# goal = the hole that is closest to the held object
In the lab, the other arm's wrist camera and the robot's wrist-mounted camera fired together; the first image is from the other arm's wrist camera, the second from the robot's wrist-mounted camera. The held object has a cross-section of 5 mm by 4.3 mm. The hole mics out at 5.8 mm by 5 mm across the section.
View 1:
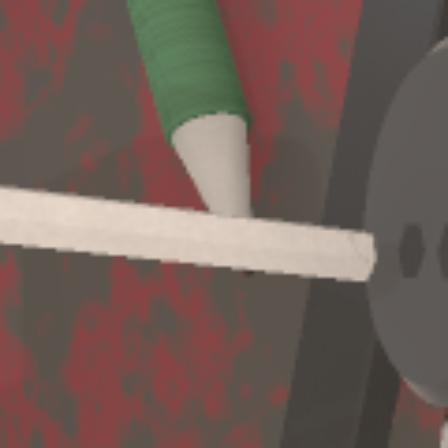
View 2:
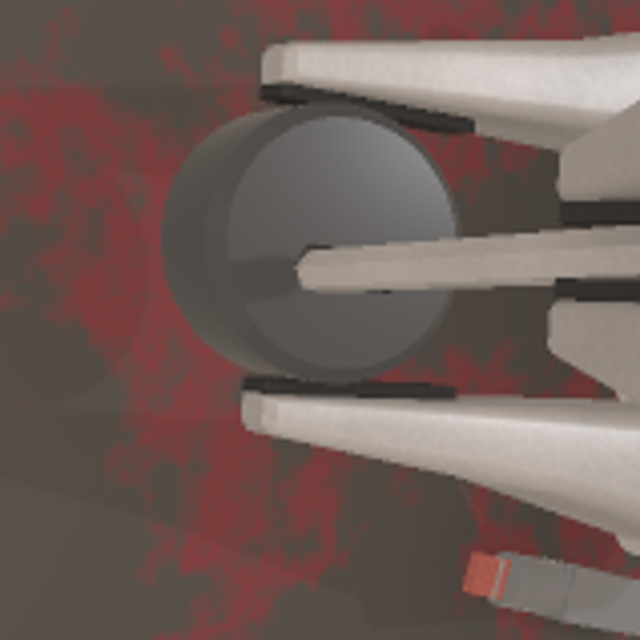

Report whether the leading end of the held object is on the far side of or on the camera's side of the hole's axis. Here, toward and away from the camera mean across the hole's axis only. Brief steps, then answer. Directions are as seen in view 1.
View 1: leading end at x=367, y=256, hole at x=411, y=250
View 2: leading end at x=314, y=271, hole at x=317, y=265
Let g be the gap along the axis, d the offset away from view 1's camera, and s the offset downward in view 1
s ≈ 0.9 mm
In view 1 it looks 3.9 mm out along the axis: 0.91 g + 0.42 d = 3.9
In view 2 it looks -0.4 mm out along the axis: 0.42 g - 0.9 d - 0.09 s = -0.4
Solving: g = 3.4 mm, d = 1.9 mm
So: far side
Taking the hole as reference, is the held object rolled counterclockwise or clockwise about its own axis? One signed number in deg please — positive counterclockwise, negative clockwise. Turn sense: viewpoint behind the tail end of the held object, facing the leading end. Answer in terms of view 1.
-8
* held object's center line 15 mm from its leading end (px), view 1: x=206, y=238
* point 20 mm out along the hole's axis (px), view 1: x=194, y=233
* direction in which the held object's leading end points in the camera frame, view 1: [0.85, 0.05, 0.52]
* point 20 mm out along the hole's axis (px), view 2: x=398, y=267
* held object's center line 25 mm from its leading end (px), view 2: x=422, y=265
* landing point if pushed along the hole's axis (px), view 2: x=301, y=271
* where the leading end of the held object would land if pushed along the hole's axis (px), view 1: x=401, y=259
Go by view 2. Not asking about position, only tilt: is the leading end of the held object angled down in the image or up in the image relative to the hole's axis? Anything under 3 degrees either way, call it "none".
none
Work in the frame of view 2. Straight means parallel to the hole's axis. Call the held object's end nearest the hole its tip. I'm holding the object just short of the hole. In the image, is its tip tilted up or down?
Down
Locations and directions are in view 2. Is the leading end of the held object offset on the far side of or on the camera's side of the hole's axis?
camera's side
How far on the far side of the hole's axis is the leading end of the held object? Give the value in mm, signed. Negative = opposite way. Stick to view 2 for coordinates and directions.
-2.1
